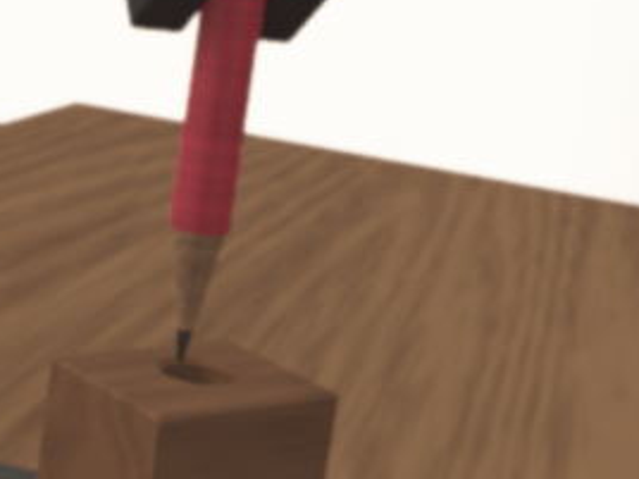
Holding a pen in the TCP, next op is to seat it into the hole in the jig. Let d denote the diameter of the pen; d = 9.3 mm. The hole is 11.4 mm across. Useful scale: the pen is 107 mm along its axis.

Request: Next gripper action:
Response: Move the pen 3.1 mm right and 0.9 mm farther from the camera. Then slide it straight in.
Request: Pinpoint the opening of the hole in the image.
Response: (198, 370)
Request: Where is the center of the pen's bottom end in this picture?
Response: (179, 361)
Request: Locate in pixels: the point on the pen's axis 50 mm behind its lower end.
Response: (227, 33)
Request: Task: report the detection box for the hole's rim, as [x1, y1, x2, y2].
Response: [161, 358, 236, 383]
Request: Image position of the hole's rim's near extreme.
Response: (197, 382)
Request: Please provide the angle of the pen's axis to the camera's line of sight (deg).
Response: 73 degrees
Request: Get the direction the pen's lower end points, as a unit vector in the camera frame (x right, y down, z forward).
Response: [-0.15, 0.98, 0.12]
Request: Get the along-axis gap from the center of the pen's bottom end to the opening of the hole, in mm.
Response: 1.3 mm
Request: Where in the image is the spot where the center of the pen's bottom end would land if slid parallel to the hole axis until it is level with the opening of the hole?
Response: (178, 369)
